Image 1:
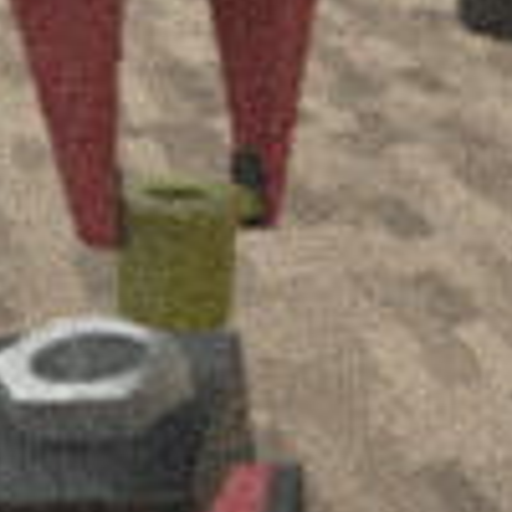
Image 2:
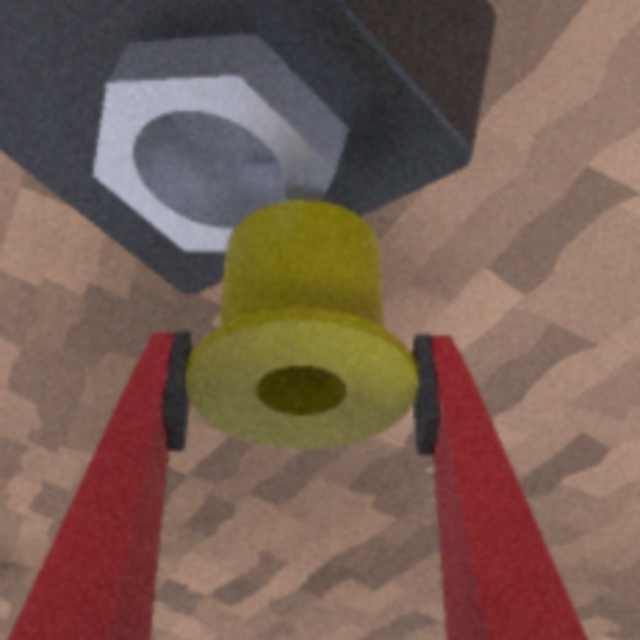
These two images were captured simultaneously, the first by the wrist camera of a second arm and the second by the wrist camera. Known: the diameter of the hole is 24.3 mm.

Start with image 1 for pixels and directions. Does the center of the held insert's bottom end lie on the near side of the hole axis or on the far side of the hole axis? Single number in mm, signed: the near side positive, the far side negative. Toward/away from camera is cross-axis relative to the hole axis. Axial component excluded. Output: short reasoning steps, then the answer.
Image 1: leading end at (174, 315), hole at (88, 356)
Image 2: leading end at (302, 255), hole at (208, 173)
Let g be the gap along the axis, d the offset away from image 1's camera, and s the offset to the right in image 1
s ≈ 18.2 mm
In image 1 it looks 5.5 mm out along the axis: 0.9 g + 0.43 d - 0.01 s = 5.5
In image 2 it looks 5.8 mm out along the axis: 0.74 g - 0.66 d + 0.14 s = 5.8
Solving: g = 5.6 mm, d = 1.4 mm
Answer: -1.4
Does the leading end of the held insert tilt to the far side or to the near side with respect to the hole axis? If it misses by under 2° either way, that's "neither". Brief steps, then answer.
If it were straight, the held insert would be seen about 65° from end-on
It's seen about 73° from end-on
Its tail end leans 73 - 65 = 8° to the far side, so its leading end points to the near side
Answer: near side
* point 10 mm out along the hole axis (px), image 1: (79, 312)
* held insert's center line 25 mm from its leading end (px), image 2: (301, 390)
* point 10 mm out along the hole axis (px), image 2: (189, 220)
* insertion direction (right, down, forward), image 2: [0.24, -0.79, 0.56]
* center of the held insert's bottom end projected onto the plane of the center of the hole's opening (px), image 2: (311, 228)
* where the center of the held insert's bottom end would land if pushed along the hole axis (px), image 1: (178, 340)
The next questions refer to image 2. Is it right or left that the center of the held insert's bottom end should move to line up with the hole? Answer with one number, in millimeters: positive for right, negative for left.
-17.8
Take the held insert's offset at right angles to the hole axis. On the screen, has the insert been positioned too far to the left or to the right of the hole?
It has been positioned too far to the right.
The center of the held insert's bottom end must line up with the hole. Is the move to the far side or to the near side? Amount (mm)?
near side, 3.8 mm
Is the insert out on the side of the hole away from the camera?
Yes
